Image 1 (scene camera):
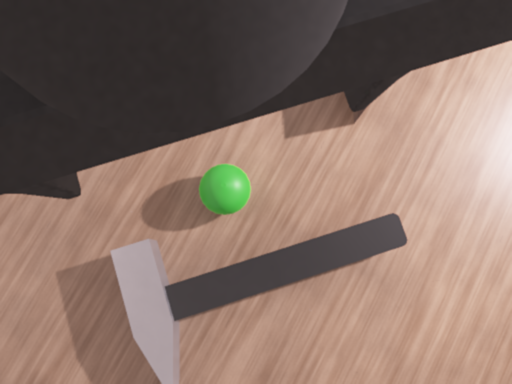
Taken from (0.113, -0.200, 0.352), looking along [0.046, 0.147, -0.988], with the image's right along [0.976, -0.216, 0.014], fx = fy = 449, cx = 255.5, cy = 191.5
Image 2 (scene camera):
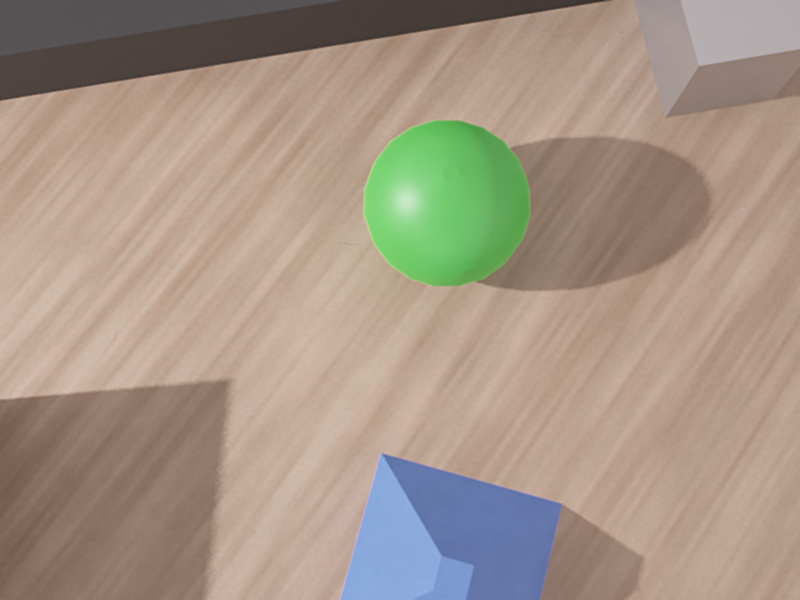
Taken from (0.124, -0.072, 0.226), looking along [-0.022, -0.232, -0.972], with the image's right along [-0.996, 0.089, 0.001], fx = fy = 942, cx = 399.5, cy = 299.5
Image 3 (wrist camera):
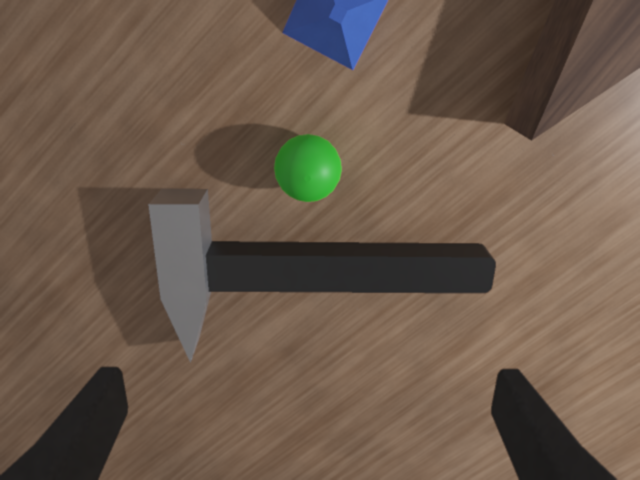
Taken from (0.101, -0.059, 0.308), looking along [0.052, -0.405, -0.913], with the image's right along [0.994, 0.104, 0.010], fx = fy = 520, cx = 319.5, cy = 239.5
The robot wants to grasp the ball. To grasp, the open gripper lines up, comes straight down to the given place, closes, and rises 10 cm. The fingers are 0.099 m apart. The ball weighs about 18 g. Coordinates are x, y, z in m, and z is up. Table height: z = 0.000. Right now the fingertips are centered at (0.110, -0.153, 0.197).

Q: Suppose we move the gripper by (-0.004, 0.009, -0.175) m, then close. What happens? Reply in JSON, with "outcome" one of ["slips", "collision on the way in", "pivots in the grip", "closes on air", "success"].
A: {"outcome": "success"}

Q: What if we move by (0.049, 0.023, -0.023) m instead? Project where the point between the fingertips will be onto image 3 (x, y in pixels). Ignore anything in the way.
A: (482, 290)

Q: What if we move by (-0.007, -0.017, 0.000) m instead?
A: (280, 434)

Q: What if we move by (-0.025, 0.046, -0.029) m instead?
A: (237, 184)

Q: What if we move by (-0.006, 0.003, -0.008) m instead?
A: (291, 361)

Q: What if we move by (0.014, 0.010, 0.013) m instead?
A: (371, 397)

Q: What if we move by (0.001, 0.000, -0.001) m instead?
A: (316, 387)

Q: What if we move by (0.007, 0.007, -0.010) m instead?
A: (337, 349)
